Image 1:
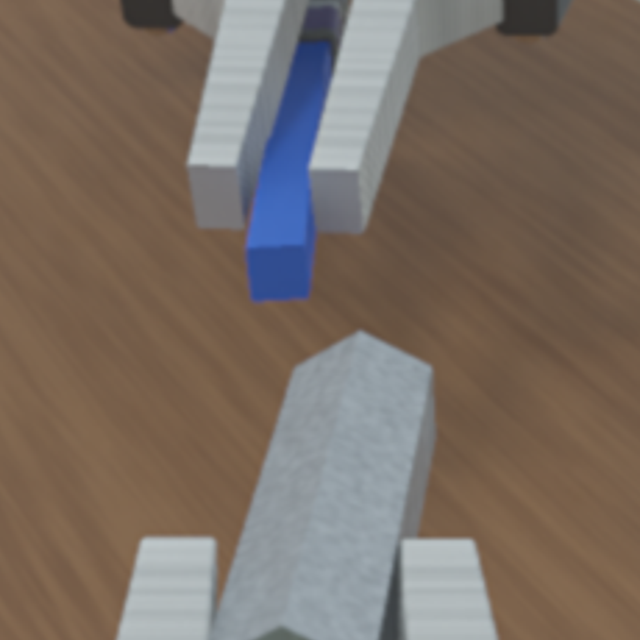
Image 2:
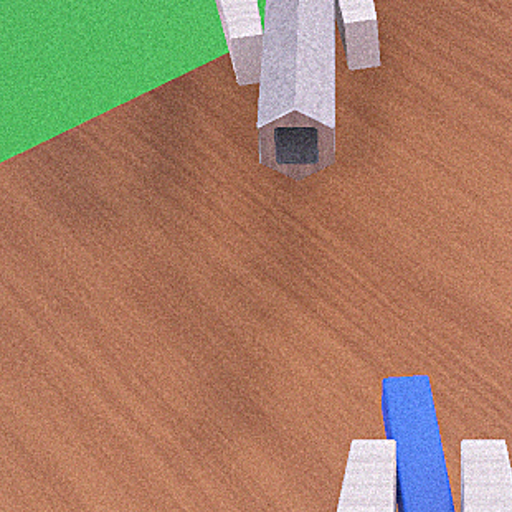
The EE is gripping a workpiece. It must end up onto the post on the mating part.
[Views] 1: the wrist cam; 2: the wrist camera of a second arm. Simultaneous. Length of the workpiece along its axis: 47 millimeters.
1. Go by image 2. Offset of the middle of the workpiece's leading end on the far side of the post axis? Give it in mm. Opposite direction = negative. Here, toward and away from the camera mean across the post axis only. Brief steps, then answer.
Image 2: leading end at x=296, y=145, post at x=404, y=393
Image 1: leading end at x=365, y=401, post at x=277, y=273
Let g be the gap along the axis, d the offset away from image 2's camera, and s the offset to the right in image 2
s ≈ -10.2 mm
In image 2 it looks 40.9 mm out along the axis: 0.71 g - 0.7 d - 0.03 s = 40.9
In image 1 it looks 9.8 mm out along the axis: 0.4 g + 0.91 d + 0.1 s = 9.8
Solving: g = 48.1 mm, d = -9.2 mm
Final answer: -9.2
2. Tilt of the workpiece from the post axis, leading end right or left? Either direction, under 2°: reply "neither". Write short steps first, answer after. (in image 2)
Leading end at x=296, y=145
30 mm back along its center line: x=300, y=45
If it were straight, that would be at x=284, y=45
The difference has a component of 15.6 px right
At about 5.85 px/mm, that's 15.6 / 5.85 = 2.7 mm
Its rear end leans asin(2.7 / 30) = 5° that way, so its leading end points left
Final answer: left
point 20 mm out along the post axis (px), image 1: x=265, y=354
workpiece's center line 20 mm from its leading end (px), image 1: x=337, y=516
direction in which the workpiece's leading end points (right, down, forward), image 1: [0.13, -0.51, 0.85]
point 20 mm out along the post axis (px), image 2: x=388, y=298
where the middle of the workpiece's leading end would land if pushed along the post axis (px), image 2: x=322, y=354
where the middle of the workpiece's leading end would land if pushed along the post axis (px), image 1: x=376, y=195
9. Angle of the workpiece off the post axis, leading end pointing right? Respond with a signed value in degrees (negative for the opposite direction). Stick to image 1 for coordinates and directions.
5
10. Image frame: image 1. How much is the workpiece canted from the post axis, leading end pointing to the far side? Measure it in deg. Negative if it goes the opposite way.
-1
